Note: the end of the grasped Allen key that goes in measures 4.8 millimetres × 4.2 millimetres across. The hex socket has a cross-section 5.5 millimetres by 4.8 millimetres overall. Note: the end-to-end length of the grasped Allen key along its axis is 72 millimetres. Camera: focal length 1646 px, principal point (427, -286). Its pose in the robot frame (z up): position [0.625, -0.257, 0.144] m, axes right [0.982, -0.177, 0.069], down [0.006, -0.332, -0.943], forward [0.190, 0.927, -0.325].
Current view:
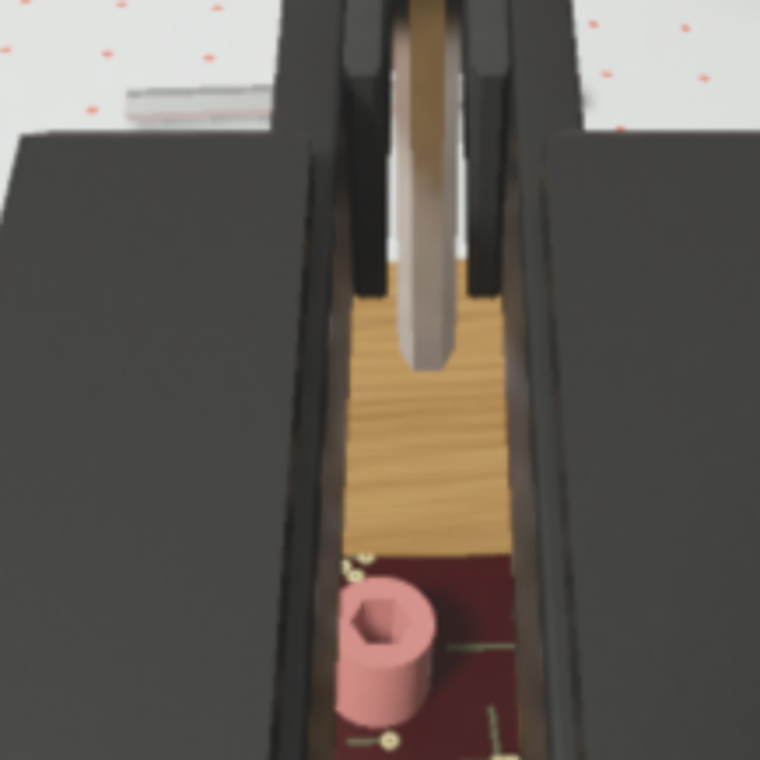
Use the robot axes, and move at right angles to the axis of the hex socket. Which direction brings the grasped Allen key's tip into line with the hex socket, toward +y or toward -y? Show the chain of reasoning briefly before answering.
Move to the right ≈ -2.1 mm, along [0.97, -0.23, 0.00]
Move away from the viewer ≈ -3.1 mm, along [0.23, 0.97, 0.00]
y: -2.1 × -0.23 + -3.1 × 0.97 = -2.5 mm
Answer: -y
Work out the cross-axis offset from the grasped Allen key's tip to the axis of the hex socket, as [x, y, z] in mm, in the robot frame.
[-2.7, -2.5, 0.0]
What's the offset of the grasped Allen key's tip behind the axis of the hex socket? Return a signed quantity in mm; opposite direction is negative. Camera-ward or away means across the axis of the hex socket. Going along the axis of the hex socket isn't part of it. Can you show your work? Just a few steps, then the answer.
Tip at (427, 350), hex socket at (381, 621)
Gap along the axis ≈ 26.9 mm
Pushed straight in, it lands at (406, 594)
Its miss has a component of 28.9 px away from the viewer
Scale that way ≈ 9.39 px/mm
Offset = 28.9 / 9.39 = 3.1 mm
Answer: 3.1
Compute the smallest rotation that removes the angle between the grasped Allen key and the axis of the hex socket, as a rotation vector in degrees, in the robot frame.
[-18, 7, 0]
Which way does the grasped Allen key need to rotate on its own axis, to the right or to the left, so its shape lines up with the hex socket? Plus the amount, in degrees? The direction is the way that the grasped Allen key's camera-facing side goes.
4 deg right
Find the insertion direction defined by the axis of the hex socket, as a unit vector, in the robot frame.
[0.00, 0.00, -1.00]
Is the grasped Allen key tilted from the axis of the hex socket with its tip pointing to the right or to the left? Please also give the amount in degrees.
3 deg right
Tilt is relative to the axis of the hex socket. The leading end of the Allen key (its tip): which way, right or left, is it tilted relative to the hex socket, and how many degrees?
Right, 3°
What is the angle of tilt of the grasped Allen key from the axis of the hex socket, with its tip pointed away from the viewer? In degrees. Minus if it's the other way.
19
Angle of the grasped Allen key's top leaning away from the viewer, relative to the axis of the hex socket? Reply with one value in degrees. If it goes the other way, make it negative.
-19
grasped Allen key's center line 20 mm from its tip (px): (427, 206)
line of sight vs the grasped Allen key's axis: 31 deg
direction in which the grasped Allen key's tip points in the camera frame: [0.00, 0.79, 0.61]
